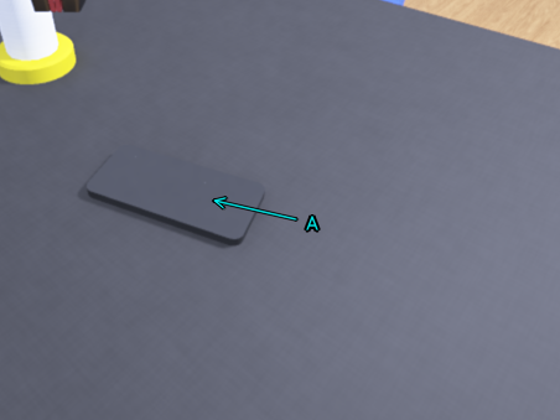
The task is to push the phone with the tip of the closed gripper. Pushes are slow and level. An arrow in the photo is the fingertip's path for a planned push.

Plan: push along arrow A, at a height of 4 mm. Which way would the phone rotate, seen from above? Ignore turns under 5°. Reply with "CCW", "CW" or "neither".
neither
